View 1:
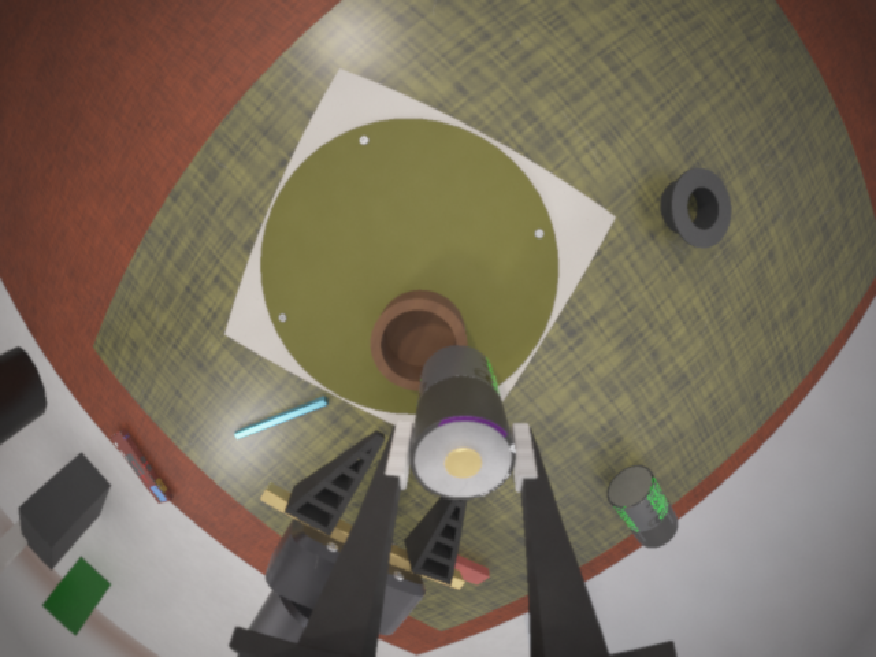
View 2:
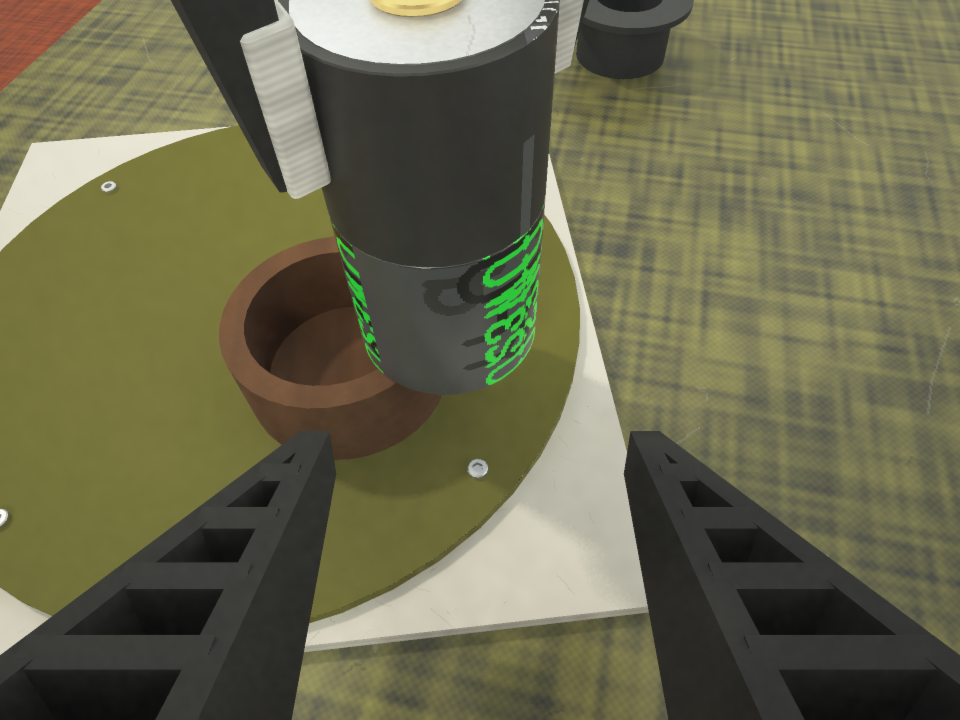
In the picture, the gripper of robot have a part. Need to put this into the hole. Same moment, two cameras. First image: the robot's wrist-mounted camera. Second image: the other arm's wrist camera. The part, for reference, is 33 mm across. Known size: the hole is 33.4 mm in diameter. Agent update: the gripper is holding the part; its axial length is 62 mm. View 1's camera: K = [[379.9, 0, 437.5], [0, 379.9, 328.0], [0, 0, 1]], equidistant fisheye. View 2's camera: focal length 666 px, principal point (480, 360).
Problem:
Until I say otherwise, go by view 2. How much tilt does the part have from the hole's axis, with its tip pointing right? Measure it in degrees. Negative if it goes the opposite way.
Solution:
0

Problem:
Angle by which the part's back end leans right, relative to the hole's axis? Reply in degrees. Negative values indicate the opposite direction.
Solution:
0
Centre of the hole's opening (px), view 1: (418, 346)
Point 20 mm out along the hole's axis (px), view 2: (306, 238)
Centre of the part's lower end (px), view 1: (457, 379)
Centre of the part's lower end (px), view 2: (449, 323)
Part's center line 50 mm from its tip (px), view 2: (425, 80)

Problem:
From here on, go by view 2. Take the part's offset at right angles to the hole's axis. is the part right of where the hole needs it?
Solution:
yes

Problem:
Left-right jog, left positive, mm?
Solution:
21.7 mm
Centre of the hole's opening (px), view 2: (331, 313)
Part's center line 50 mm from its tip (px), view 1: (461, 442)
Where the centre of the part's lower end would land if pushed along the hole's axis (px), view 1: (457, 379)
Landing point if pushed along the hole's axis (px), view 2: (449, 323)
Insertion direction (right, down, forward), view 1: [0.02, -0.30, 0.95]

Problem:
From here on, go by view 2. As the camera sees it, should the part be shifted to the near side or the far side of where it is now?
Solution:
the far side

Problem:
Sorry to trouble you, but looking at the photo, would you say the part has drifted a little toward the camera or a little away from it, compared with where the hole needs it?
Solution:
toward

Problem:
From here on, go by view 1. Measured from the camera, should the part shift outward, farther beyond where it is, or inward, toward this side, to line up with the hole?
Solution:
Inward

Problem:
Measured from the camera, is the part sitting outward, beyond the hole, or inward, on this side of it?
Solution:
Outward
